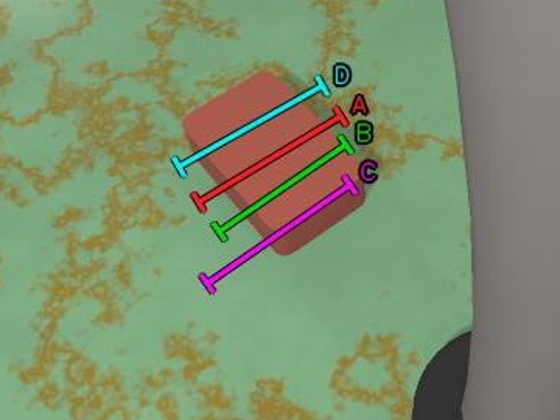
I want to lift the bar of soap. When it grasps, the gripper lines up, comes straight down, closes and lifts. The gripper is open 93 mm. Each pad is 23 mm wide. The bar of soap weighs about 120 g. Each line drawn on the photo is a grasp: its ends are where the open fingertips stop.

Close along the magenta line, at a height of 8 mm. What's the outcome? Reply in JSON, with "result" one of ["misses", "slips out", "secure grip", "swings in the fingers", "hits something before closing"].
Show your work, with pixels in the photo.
Open fingertips: (207, 283) and (349, 184)
Way in: a finger hits the bar of soap at (336, 150).
Answer: {"result": "hits something before closing"}
